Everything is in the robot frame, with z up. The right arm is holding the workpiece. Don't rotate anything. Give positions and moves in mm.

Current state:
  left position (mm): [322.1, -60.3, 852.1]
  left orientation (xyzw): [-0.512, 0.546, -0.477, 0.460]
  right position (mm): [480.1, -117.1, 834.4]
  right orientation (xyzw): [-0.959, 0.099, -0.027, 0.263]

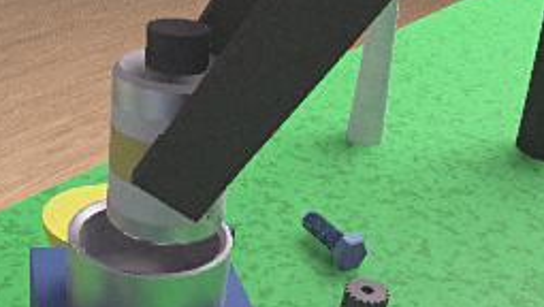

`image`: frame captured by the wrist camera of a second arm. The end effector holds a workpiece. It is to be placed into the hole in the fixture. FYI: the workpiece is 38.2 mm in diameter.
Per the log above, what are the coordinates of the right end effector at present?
[480.1, -117.1, 834.4]
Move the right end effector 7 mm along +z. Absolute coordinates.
[480.1, -117.1, 841.4]
